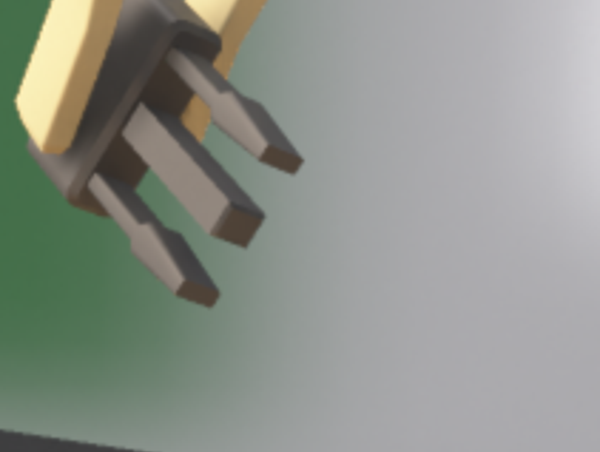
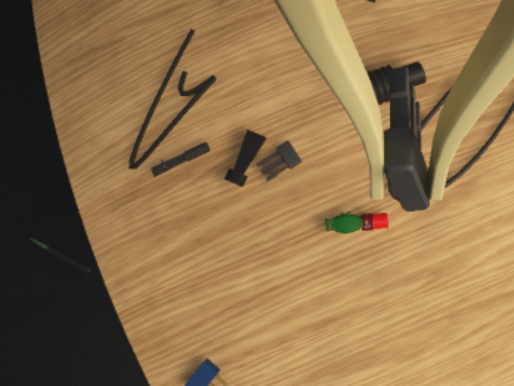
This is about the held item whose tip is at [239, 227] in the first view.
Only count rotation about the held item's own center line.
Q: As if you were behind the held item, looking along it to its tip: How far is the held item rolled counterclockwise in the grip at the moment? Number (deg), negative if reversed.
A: 16
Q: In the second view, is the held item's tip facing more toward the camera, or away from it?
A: Away
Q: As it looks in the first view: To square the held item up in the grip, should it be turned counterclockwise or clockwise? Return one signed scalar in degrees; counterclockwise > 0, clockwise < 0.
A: 16
